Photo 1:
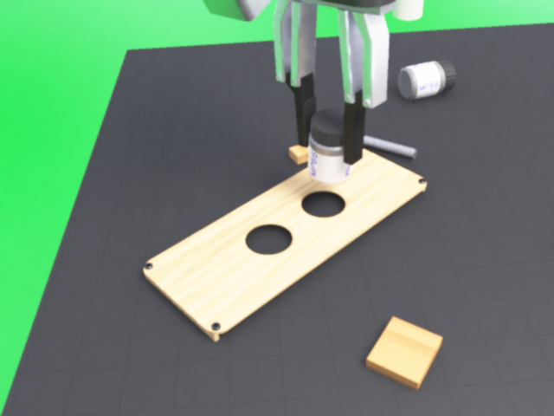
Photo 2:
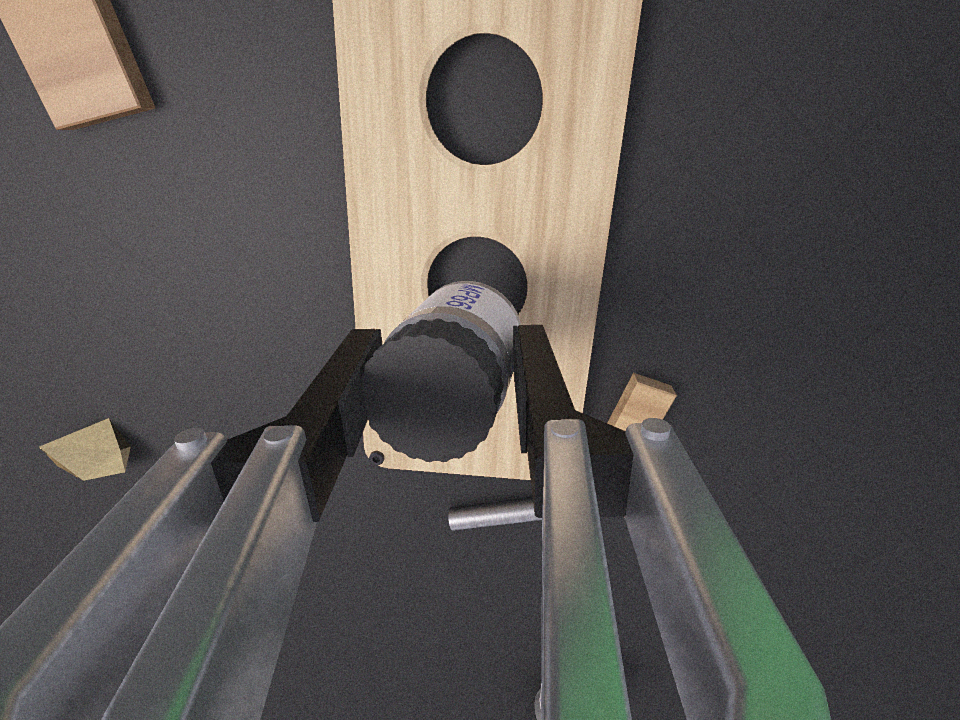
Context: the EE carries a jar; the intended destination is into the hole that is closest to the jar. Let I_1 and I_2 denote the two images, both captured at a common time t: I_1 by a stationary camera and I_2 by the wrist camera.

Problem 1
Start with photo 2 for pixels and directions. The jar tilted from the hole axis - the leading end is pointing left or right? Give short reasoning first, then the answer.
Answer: Leading end at (470, 331)
50 mm back along its center line: (426, 401)
If it were straight, that would be at (447, 411)
The difference has a component of 22.7 px left
At about 4.45 px/mm, that's 22.7 / 4.45 = 5.1 mm
Its tail end leans asin(5.1 / 50) = 6° that way, so its leading end points right
So: Right
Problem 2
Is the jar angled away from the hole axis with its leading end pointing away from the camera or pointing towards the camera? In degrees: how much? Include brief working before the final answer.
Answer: If it were straight, the jar would be seen about 22° from end-on
It's seen about 22° from end-on
Its tail end leans 22 - 22 = 0°
So: 0 degrees
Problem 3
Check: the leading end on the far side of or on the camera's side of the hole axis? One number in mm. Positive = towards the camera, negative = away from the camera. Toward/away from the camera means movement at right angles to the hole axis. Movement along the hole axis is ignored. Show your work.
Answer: Photo 2: leading end at (470, 331), hole at (476, 288)
Photo 1: leading end at (329, 174), hole at (323, 202)
Let g be the gap along the axis, d the offset away from photo 2's camera, and s the offset to the right in photo 2
s ≈ 2.2 mm
In photo 2 it looks 13.4 mm out along the axis: 0.29 g + 0.96 d - 0.02 s = 13.4
In photo 1 it looks 22.3 mm out along the axis: 0.79 g + 0.33 d + 0.52 s = 22.3
Solving: g = 24.0 mm, d = 6.8 mm
So: -6.8
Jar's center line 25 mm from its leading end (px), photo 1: (331, 148)
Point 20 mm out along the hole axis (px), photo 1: (323, 182)
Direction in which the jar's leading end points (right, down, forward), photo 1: [0.01, 0.72, 0.70]
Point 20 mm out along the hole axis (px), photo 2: (470, 306)
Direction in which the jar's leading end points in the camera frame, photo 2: [0.17, -0.37, 0.92]
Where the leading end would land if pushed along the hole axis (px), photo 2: (477, 307)
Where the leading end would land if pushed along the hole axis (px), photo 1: (328, 198)
